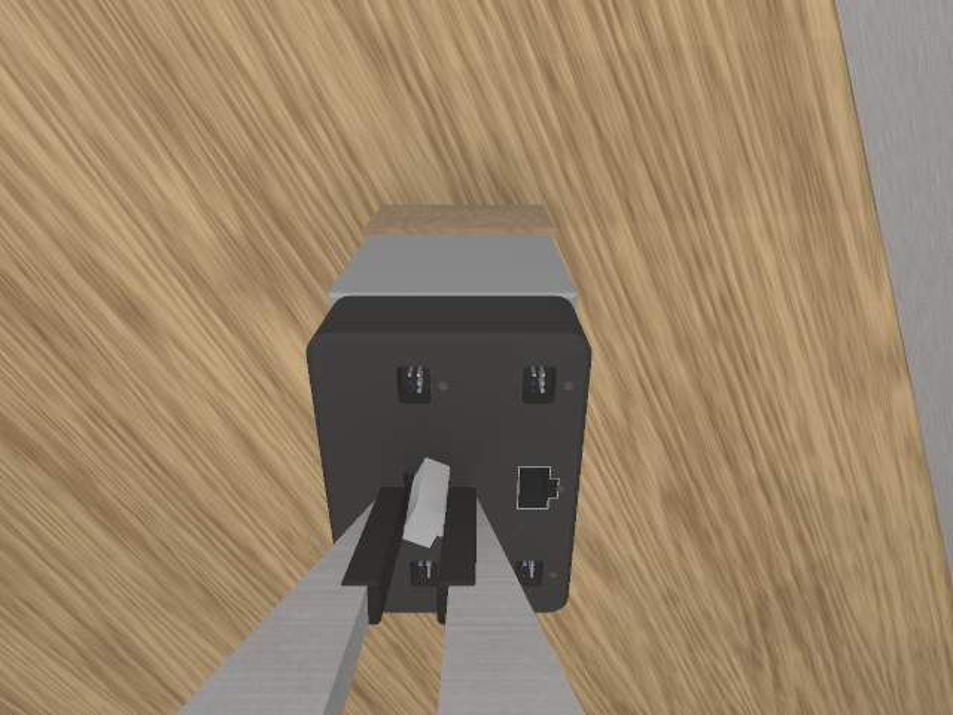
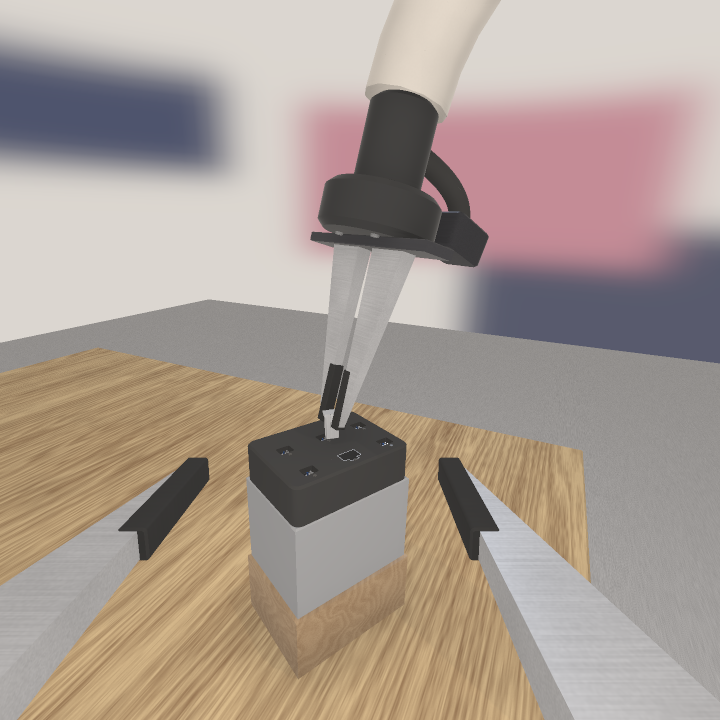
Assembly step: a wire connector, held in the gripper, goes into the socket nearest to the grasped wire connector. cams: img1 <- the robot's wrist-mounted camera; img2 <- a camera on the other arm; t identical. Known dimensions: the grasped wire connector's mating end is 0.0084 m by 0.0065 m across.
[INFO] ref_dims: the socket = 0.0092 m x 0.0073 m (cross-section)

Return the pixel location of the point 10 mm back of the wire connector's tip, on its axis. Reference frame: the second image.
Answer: [331, 422]

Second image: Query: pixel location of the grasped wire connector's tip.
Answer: [332, 436]

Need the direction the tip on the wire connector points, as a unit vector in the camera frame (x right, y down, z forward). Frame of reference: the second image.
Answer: [0.01, 0.95, 0.30]

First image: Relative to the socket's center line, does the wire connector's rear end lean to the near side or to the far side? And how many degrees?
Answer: 2° to the far side

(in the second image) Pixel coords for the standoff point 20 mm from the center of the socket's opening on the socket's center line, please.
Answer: [323, 408]

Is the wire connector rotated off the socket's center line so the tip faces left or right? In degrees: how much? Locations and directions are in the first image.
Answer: 2° right

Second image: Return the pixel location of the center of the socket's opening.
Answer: [323, 436]

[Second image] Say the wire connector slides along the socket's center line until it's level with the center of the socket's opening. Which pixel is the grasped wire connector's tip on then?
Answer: [332, 436]

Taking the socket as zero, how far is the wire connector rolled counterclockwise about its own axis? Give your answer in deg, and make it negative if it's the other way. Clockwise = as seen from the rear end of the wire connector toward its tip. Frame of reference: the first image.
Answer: -25

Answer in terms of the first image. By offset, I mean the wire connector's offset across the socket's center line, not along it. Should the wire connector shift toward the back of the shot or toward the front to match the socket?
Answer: Toward the back

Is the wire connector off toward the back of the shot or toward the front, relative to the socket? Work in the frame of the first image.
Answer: Toward the front

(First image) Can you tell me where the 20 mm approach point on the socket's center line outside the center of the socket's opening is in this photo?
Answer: [410, 548]

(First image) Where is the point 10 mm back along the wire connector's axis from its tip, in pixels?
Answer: [427, 502]

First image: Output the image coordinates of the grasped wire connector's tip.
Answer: [431, 474]

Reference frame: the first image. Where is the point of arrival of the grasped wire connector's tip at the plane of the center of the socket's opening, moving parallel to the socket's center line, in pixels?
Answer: [431, 473]

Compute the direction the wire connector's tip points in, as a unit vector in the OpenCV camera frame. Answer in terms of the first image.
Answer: [0.03, -0.45, 0.89]

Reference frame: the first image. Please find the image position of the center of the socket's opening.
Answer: [419, 488]

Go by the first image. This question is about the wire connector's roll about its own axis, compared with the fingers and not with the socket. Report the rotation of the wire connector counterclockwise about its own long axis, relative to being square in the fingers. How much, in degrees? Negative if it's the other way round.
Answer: -25

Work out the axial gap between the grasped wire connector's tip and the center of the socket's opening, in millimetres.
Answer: 0.3

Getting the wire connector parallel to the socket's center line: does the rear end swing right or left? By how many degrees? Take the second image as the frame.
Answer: 2° right

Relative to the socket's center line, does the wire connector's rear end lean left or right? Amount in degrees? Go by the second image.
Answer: 2° left
